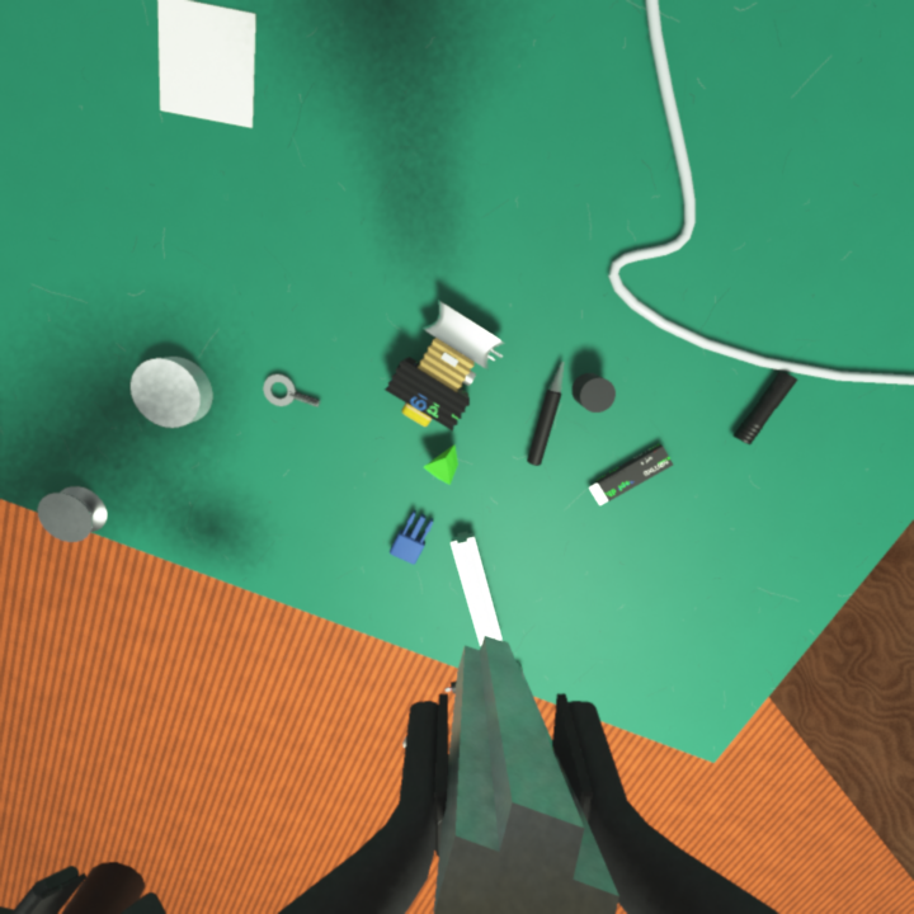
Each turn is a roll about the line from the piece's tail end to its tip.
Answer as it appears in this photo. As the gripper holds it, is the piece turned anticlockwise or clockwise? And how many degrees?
Clockwise, 17°
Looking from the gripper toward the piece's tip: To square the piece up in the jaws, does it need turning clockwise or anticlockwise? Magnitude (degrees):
Anticlockwise, 17°
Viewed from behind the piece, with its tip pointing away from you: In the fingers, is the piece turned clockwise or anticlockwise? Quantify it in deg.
Clockwise, 17°
